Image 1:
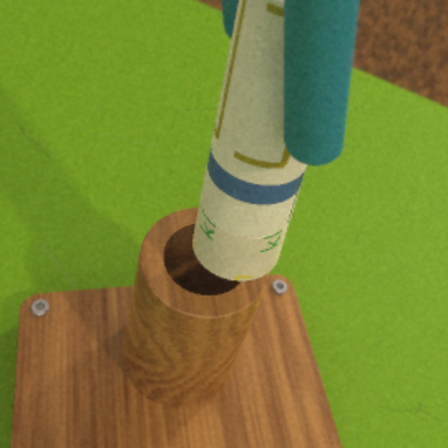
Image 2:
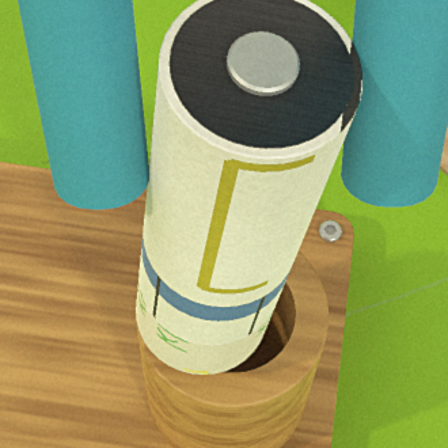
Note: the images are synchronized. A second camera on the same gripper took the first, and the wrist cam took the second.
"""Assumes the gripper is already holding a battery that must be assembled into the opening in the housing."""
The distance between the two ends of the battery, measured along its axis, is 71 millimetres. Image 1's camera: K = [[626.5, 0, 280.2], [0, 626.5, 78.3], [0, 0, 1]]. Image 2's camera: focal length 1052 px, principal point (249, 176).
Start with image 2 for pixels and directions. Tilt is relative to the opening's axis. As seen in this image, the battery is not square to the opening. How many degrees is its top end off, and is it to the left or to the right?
5 degrees, to the right
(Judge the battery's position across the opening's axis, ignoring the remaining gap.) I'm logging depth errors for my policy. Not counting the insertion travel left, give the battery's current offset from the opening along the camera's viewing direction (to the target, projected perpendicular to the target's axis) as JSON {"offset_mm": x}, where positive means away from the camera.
{"offset_mm": -4.1}
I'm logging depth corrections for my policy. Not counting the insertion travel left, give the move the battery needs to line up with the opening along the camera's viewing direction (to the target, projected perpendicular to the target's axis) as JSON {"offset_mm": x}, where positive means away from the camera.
{"offset_mm": 4.1}
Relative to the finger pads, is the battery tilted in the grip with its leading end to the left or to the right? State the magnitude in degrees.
7° left
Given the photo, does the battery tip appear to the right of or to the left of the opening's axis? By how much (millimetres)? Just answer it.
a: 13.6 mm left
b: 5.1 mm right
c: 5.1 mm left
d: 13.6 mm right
c
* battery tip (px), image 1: (236, 246)
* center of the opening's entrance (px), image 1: (206, 257)
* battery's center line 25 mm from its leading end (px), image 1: (255, 167)
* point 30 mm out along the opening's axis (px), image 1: (229, 176)
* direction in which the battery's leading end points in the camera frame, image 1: [-0.21, 0.83, 0.52]
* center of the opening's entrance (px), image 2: (232, 311)
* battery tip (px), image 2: (201, 311)
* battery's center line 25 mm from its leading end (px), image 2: (217, 247)
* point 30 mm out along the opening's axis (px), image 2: (238, 238)
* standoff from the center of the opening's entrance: 10.3 mm
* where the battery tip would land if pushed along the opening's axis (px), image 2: (201, 333)
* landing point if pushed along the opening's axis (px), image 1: (227, 271)
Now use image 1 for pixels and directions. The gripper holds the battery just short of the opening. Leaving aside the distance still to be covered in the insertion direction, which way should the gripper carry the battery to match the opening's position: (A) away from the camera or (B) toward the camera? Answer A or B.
A
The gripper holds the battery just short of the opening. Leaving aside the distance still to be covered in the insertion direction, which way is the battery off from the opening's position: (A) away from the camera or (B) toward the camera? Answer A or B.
B
